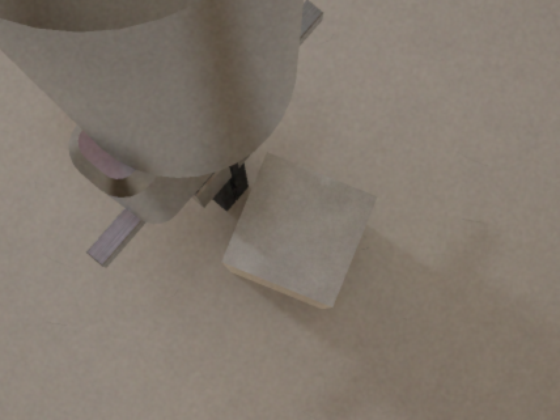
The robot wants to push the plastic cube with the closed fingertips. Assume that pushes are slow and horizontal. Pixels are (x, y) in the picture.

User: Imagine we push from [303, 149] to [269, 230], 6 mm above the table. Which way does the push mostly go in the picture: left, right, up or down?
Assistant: down

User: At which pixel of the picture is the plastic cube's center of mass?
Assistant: [296, 238]

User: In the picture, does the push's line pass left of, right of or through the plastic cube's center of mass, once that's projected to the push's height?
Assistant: Left of it

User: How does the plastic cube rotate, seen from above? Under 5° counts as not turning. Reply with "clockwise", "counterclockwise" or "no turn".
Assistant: counterclockwise
